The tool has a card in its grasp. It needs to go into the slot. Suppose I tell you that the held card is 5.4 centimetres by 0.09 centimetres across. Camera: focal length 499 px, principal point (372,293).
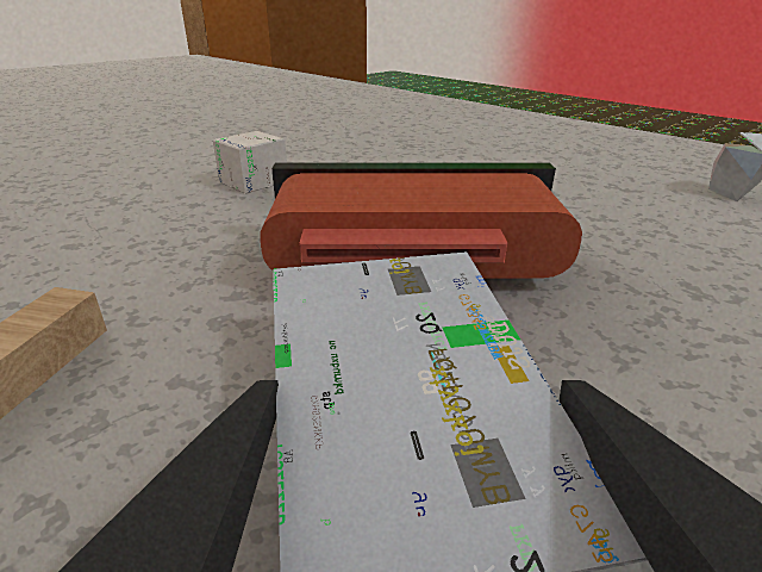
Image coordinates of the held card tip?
(372,261)
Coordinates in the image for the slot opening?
(403,253)
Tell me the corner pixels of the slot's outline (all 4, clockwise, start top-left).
(306,249), (500,249), (499,257), (307,257)
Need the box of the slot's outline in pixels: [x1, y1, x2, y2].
[306, 249, 500, 257]
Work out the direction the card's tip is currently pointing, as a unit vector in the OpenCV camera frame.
[-0.17, -0.58, 0.79]
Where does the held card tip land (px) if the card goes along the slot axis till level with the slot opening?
(372,249)
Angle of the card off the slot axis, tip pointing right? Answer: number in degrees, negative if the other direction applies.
-10
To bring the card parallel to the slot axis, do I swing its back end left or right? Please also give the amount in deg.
Left, 10 degrees
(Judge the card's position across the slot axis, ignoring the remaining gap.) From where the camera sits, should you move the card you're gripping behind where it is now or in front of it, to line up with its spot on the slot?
Behind
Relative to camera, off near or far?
Near
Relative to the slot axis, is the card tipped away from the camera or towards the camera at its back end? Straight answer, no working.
Away
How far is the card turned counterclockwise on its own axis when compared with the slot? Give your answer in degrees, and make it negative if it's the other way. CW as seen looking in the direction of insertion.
0
